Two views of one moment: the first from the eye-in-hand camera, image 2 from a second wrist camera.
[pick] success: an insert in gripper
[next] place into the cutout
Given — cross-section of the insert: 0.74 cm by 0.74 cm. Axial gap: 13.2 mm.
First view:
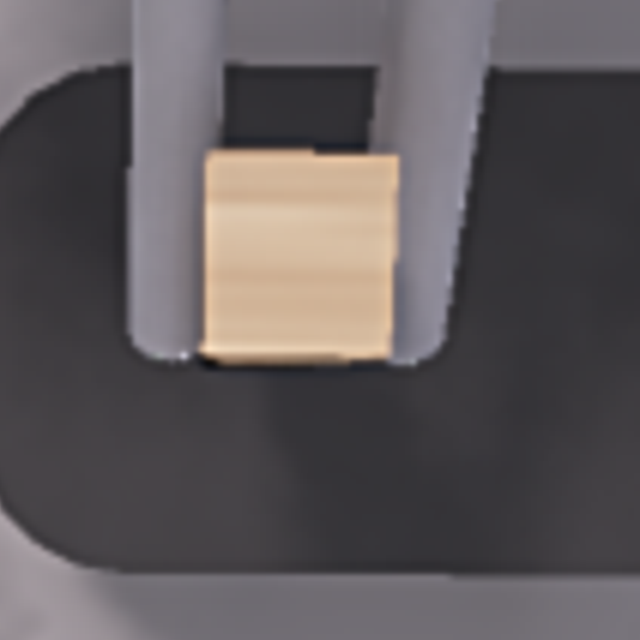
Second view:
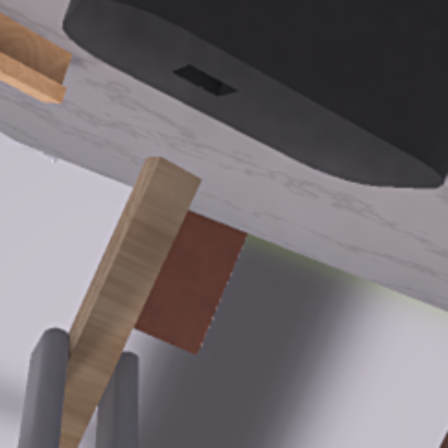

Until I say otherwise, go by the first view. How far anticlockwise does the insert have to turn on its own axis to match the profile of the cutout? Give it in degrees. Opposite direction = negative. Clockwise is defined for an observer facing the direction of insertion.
0

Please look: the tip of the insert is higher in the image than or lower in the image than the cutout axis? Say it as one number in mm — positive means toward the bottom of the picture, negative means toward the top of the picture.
0

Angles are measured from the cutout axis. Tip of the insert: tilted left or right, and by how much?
Right by 4°

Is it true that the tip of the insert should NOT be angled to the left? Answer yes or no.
no
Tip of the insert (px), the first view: (280, 305)
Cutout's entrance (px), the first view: (260, 309)
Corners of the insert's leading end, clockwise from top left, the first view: (227, 247), (336, 248), (332, 363), (224, 362)
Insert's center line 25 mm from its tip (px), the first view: (285, 292)
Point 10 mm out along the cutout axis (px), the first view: (270, 306)
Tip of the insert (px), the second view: (173, 168)
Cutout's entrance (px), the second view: (204, 81)
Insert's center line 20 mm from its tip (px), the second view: (119, 286)
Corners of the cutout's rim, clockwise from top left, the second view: (171, 72), (189, 64), (239, 91), (217, 96)
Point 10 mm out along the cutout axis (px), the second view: (179, 146)
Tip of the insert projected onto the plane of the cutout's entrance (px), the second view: (206, 82)
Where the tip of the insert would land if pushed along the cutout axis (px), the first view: (266, 309)
